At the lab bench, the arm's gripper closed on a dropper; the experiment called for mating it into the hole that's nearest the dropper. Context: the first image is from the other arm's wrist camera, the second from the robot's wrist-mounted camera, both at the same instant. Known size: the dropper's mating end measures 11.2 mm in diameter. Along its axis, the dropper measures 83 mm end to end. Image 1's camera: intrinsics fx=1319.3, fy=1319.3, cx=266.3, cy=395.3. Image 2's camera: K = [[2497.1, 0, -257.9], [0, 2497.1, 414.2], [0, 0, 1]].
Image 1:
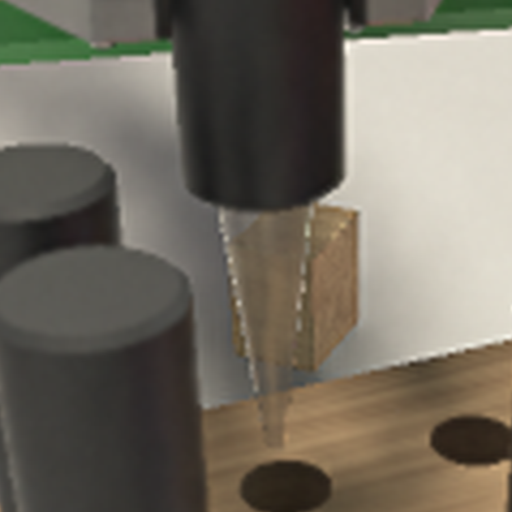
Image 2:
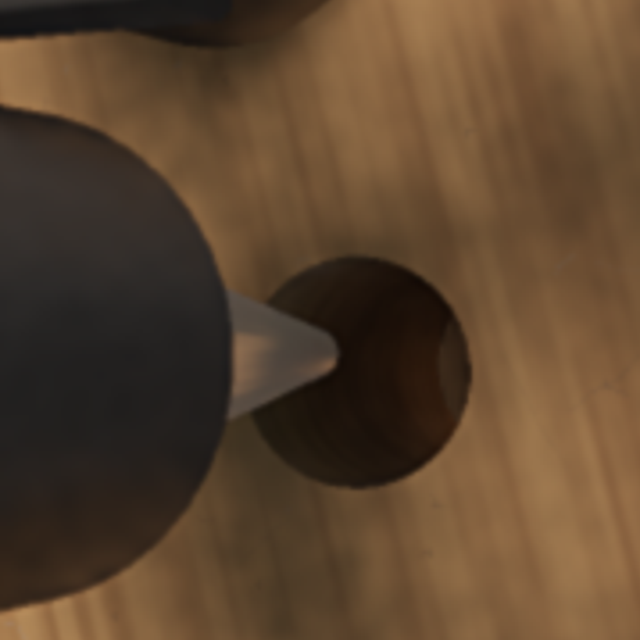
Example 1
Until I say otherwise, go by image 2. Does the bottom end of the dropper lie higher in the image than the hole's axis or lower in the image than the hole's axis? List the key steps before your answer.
Leading end at (315, 352), hole at (354, 372)
Gap along the axis ≈ 6.5 mm
Pushed straight in, it lands at (357, 352)
Its miss has a component of 20.6 px up in the image
Scale that way ≈ 19.66 px/mm
Offset = 20.6 / 19.66 = 1.0 mm
So: higher
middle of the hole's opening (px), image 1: (285, 487)
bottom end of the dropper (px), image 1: (275, 445)
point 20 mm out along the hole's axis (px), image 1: (280, 352)
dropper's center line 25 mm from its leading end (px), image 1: (267, 264)
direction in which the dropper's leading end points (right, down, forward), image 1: [0.04, 0.84, 0.53]
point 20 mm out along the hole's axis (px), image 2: (209, 378)
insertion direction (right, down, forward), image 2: [0.53, -0.03, 0.85]
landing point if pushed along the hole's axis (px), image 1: (277, 487)
